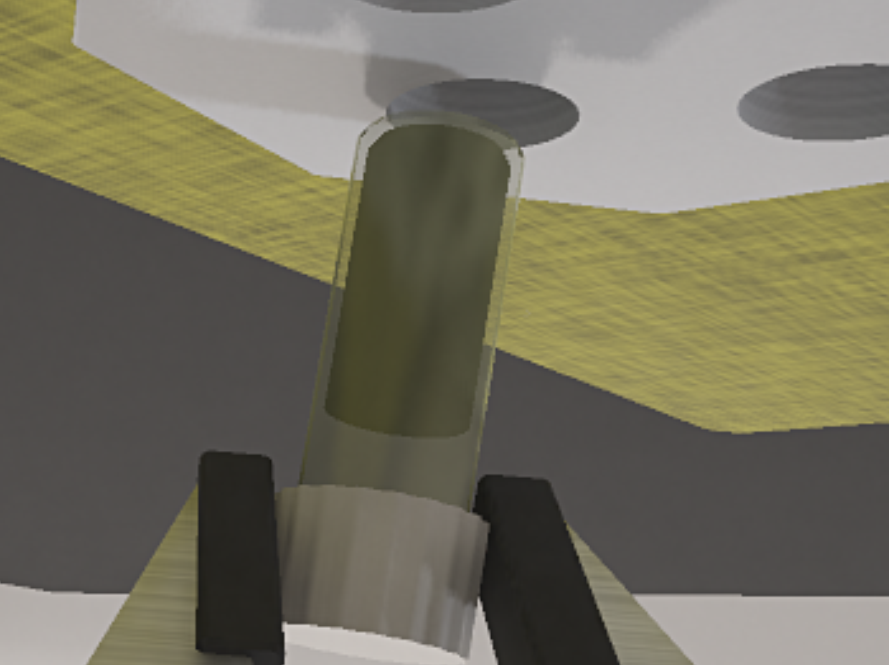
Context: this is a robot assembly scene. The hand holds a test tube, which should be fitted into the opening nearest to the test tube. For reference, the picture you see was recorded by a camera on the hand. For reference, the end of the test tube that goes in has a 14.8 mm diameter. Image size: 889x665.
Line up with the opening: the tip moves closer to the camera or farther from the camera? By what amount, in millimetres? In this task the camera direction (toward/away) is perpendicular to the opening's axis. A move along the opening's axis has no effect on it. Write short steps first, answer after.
Tip at (441, 143), opening at (481, 116)
Gap along the axis ≈ 3.9 mm
Pushed straight in, it lands at (444, 99)
Its miss has a component of 15.9 px closer to the camera
Scale that way ≈ 4.24 px/mm
Offset = 15.9 / 4.24 = 3.8 mm
Final answer: farther, 3.8 mm
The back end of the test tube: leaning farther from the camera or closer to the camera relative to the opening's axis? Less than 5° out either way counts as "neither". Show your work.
If it were straight, the test tube would be seen about 70° from end-on
It's seen about 67° from end-on
Its back end leans 70 - 67 = 3° closer to the camera, so its tip points farther from the camera
Final answer: neither
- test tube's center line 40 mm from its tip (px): (369, 585)
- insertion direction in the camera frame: [0.09, -0.99, 0.07]
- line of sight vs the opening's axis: 69°
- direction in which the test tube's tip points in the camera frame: [0.17, -0.98, 0.11]
